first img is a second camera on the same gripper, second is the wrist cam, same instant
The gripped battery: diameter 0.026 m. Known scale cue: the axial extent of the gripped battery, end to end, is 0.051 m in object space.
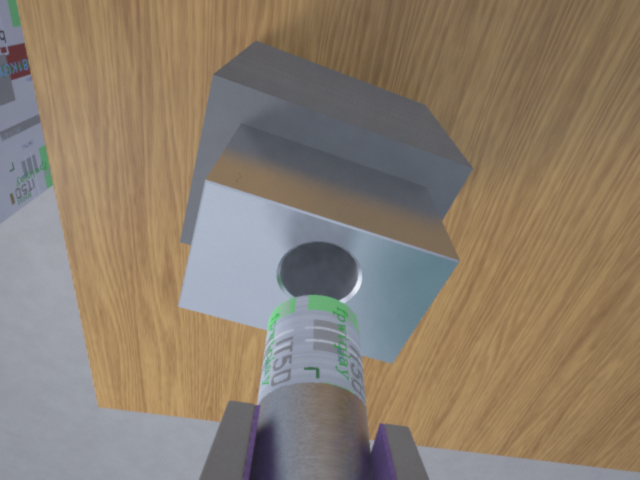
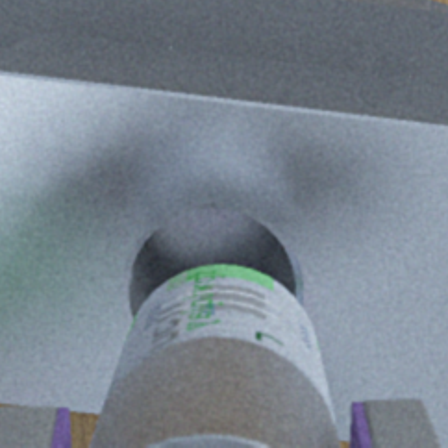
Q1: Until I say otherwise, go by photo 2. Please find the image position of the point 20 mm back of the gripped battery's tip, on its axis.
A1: (217, 429)
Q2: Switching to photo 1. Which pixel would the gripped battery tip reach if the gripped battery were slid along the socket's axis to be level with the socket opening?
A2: (316, 276)
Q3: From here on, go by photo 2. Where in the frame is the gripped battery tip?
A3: (221, 361)
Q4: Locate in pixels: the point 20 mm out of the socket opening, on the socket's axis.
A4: (213, 348)
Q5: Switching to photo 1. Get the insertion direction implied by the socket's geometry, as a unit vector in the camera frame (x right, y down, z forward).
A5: [0.02, -0.53, 0.85]
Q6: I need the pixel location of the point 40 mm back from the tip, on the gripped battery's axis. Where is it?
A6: (310, 472)
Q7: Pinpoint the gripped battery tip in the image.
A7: (313, 326)
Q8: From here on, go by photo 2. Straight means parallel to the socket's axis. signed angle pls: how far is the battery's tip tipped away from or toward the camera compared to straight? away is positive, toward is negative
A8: +4.0°
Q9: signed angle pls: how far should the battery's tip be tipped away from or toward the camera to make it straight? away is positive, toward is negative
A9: -4.0°
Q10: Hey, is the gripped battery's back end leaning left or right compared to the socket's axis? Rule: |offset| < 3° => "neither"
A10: neither
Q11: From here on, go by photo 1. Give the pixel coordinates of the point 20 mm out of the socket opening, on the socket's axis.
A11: (317, 318)
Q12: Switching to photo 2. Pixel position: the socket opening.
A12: (212, 293)
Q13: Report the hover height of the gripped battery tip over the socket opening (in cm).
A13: 2.4 cm
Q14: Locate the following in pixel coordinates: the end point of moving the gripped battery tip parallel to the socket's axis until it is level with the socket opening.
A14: (219, 294)
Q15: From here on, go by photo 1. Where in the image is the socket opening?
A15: (319, 276)
